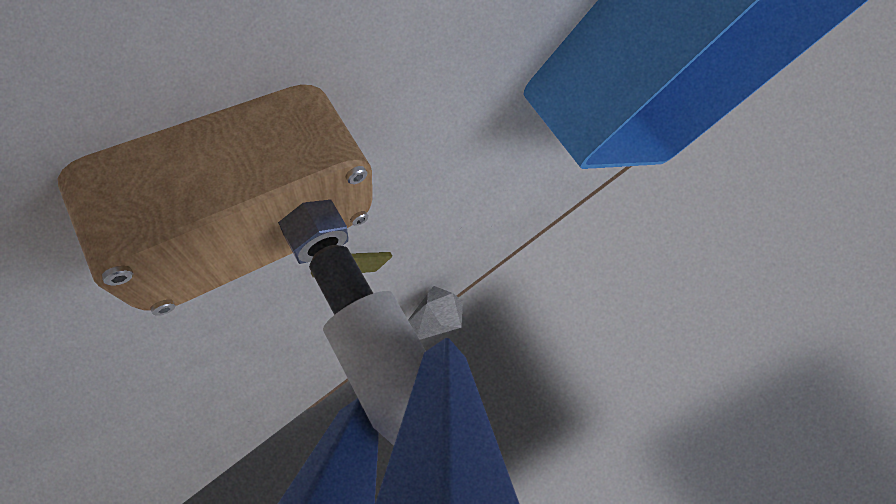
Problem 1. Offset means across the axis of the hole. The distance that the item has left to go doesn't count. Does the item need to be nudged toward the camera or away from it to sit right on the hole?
Away from it
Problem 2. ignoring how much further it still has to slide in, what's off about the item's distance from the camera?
it's too close
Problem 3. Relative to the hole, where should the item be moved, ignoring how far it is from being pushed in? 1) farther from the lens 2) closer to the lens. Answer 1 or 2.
1
